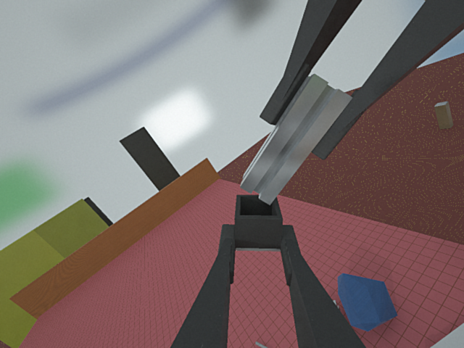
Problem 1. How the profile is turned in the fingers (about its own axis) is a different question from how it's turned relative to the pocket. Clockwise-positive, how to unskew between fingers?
+24°
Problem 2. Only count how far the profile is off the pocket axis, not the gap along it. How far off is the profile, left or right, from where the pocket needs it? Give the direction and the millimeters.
1 mm left
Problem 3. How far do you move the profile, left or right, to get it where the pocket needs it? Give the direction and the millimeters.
1 mm right
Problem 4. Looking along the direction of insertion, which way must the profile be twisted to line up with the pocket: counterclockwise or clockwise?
counterclockwise
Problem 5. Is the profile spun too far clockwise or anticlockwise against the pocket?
clockwise
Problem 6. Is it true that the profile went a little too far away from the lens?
Yes
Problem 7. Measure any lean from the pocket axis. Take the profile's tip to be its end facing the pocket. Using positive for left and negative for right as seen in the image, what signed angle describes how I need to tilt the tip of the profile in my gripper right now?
-31°
